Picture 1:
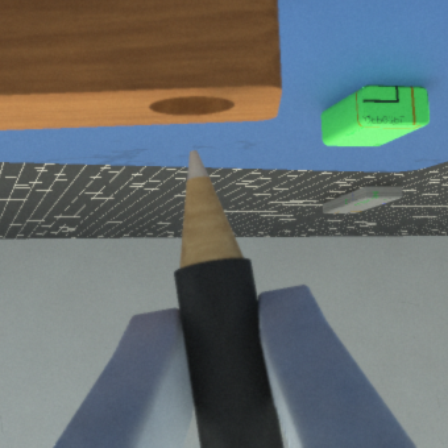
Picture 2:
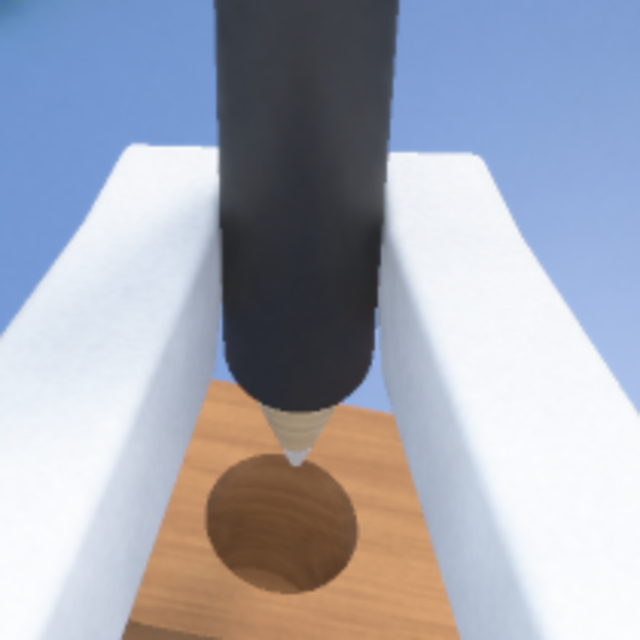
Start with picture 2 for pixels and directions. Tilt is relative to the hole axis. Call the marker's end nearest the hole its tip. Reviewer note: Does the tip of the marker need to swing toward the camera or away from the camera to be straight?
The tip needs to swing 7° toward the camera.
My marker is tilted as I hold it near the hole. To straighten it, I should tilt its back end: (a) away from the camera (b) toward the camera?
a
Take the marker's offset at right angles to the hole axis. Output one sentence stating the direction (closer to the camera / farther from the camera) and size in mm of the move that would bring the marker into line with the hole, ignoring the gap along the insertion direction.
Move it 2 mm closer to the camera.
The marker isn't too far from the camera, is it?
Yes, it is.
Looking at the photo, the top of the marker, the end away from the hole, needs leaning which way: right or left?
right
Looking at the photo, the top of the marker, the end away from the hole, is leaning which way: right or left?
left
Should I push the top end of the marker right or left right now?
Right
